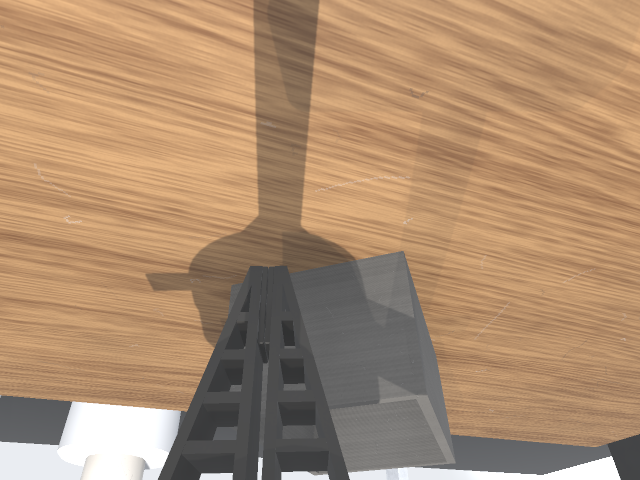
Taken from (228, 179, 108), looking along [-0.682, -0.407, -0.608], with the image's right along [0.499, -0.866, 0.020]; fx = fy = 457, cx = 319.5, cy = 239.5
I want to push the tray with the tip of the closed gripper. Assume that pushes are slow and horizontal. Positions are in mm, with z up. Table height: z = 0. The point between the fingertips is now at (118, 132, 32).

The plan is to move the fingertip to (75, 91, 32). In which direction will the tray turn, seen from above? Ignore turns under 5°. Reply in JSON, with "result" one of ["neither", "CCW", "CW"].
{"result": "neither"}

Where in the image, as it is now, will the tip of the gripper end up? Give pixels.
(315, 353)
